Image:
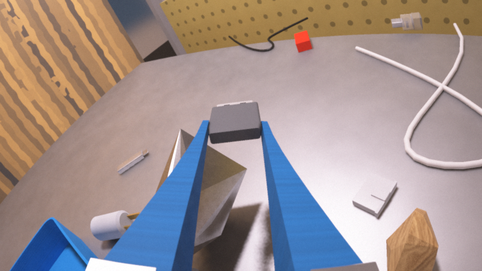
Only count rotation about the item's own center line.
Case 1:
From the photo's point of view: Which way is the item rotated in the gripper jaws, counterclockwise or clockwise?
Counterclockwise
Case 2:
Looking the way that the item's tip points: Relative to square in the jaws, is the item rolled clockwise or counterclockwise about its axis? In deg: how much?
8.8° counterclockwise
